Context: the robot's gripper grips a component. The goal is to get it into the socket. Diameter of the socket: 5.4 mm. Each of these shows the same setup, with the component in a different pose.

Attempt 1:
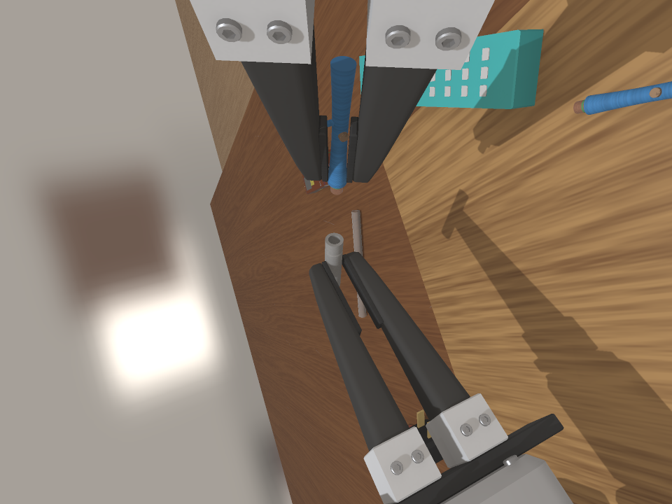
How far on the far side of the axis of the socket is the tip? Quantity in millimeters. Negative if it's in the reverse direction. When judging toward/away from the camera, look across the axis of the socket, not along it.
2

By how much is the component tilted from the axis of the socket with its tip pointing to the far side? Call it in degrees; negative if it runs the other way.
7

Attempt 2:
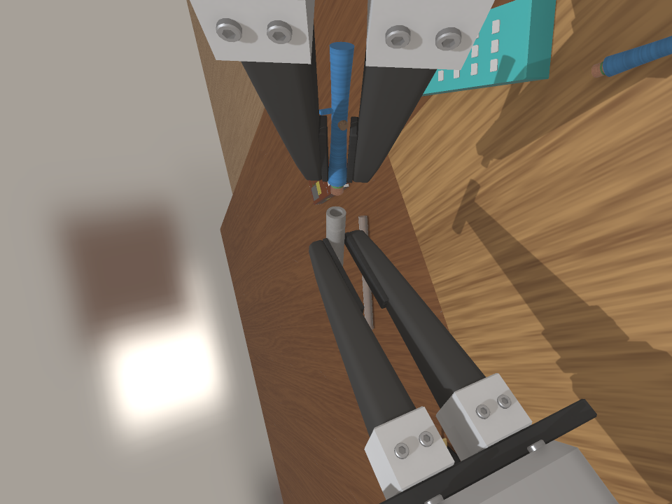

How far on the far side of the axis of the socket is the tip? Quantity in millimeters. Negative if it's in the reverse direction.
-2

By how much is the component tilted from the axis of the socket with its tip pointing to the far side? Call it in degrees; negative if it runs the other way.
0

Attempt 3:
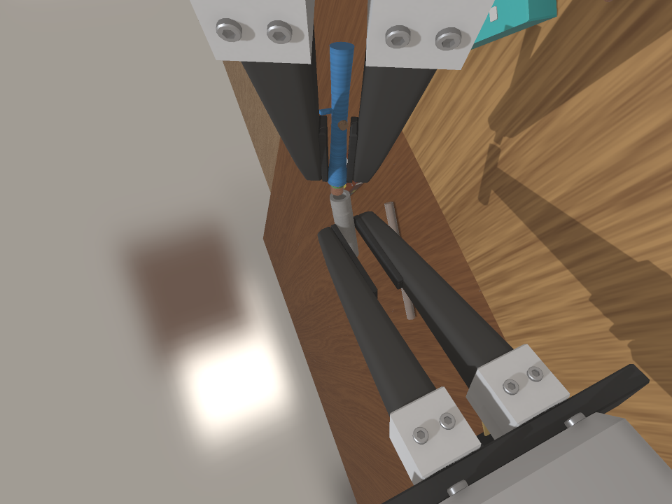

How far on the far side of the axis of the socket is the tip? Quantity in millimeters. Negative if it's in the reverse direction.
-1

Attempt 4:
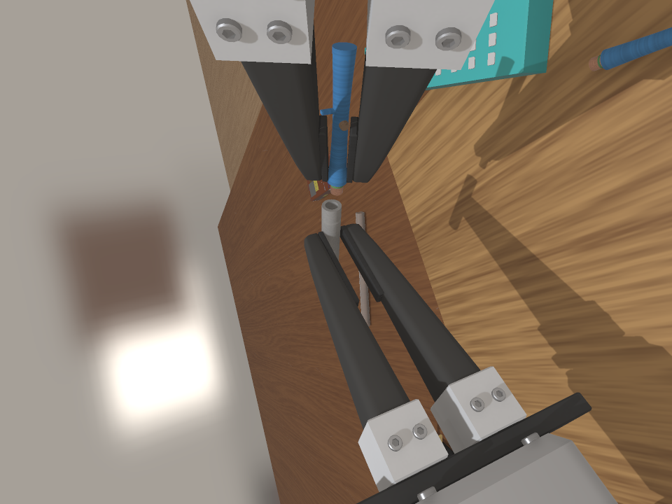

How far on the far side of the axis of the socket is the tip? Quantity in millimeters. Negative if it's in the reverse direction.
-3

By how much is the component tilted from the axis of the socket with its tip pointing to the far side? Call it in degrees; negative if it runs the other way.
0

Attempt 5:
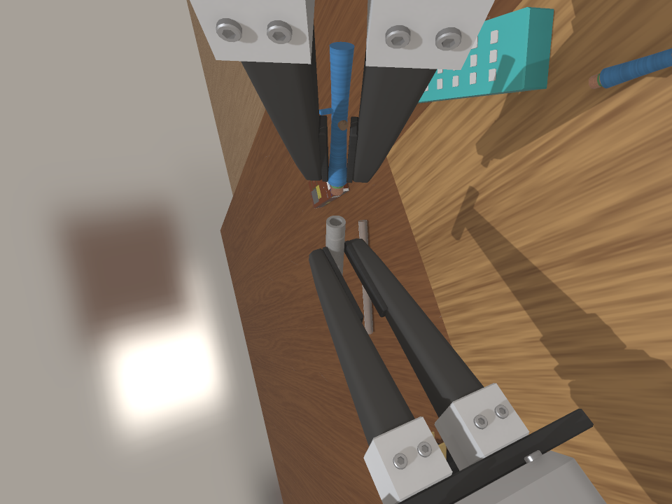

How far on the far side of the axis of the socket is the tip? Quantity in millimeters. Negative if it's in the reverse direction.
0

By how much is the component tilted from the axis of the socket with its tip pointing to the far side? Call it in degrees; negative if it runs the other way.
0

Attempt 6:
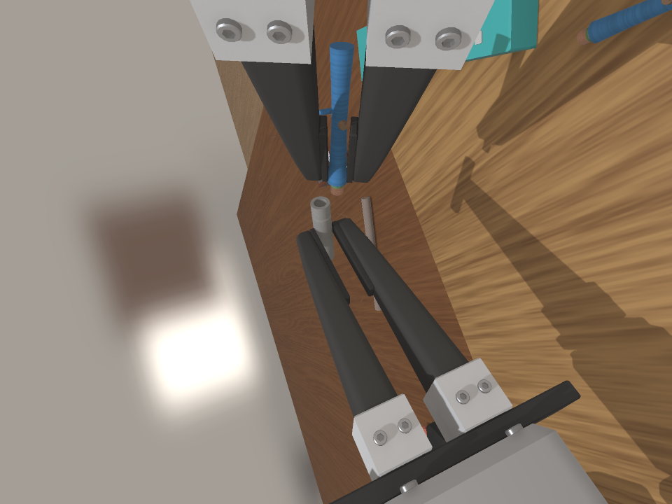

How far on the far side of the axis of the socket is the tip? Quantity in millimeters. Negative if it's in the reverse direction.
-4

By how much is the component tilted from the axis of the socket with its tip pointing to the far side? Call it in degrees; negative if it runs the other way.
-3
